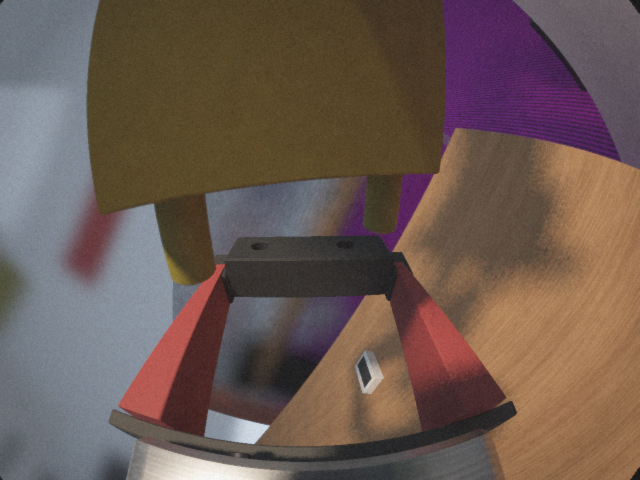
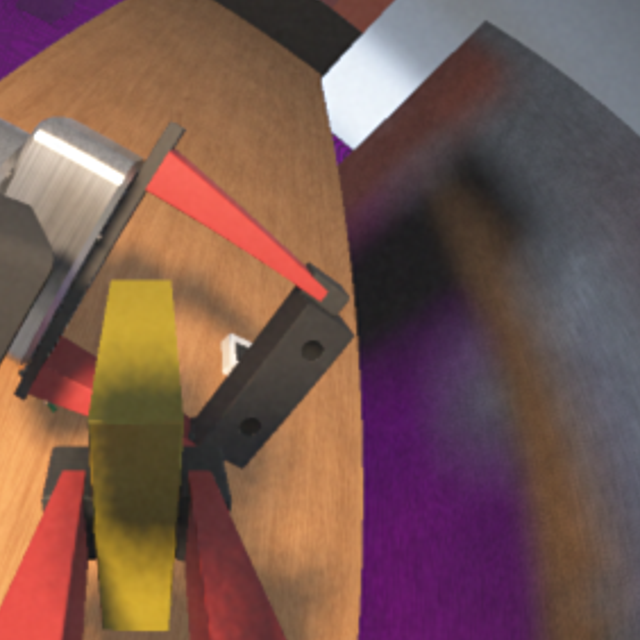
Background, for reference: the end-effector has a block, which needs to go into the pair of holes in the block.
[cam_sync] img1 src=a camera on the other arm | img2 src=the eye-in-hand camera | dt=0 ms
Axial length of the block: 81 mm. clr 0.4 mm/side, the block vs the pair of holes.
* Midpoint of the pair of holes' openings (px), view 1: [302, 245]
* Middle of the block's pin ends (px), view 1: [302, 247]
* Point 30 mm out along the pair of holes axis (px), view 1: [301, 183]
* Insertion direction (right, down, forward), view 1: [0.00, 0.91, 0.42]
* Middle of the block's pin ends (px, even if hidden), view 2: [141, 354]
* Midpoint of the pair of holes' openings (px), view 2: [280, 390]
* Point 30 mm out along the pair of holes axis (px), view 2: [297, 433]
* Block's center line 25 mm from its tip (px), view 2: [139, 397]
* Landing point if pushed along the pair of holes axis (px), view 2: [141, 317]
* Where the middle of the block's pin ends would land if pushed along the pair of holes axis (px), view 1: [306, 350]
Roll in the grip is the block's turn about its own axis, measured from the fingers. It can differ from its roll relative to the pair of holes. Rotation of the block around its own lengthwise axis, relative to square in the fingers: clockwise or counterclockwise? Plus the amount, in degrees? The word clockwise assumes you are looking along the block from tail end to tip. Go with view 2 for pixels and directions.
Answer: 0.0 deg
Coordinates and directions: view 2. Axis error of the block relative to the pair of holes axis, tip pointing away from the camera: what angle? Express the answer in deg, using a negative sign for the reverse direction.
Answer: -1.0
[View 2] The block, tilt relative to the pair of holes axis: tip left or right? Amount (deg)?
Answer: 0.8 deg right
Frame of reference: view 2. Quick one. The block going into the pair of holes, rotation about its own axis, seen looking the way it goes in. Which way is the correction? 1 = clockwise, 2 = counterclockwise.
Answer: 1
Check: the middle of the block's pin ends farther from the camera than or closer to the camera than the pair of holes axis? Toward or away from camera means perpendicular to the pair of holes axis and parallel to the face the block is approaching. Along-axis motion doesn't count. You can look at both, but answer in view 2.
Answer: Closer
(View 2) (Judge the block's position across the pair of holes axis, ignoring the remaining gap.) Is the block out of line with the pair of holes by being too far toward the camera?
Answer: Yes
